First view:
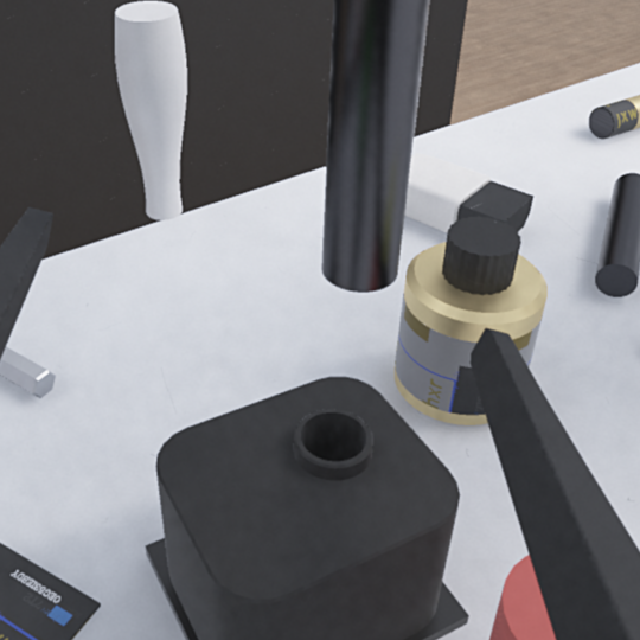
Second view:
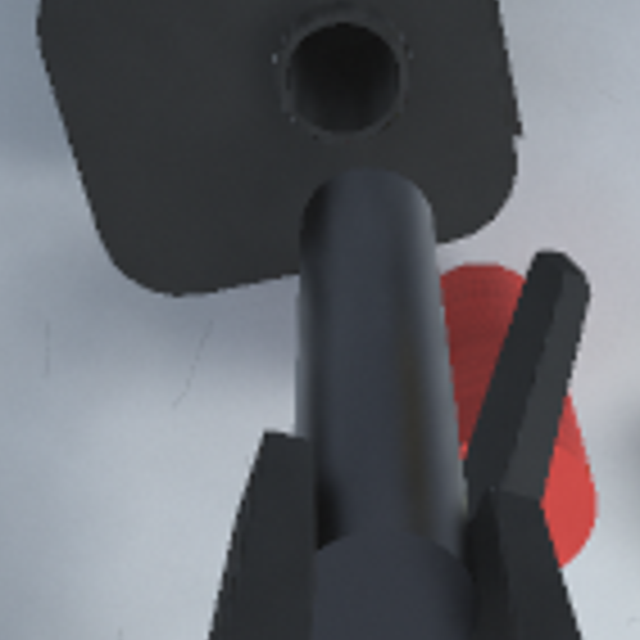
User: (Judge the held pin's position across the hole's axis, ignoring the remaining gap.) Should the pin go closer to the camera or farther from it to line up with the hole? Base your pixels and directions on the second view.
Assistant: Closer
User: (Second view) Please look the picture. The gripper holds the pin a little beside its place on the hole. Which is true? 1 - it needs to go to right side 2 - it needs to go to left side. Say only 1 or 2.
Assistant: 2
